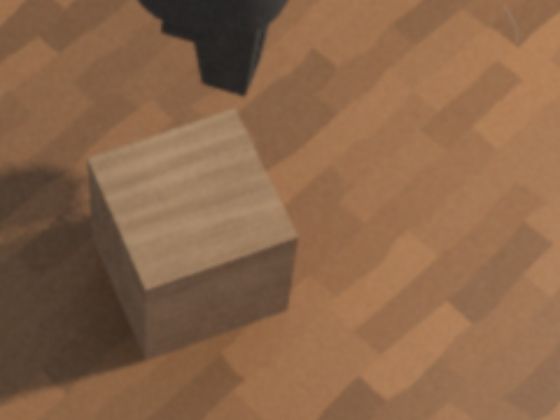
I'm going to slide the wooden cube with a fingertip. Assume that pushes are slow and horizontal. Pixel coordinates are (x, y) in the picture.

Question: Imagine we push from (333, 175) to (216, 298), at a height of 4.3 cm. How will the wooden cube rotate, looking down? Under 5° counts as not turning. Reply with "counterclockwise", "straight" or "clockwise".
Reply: clockwise
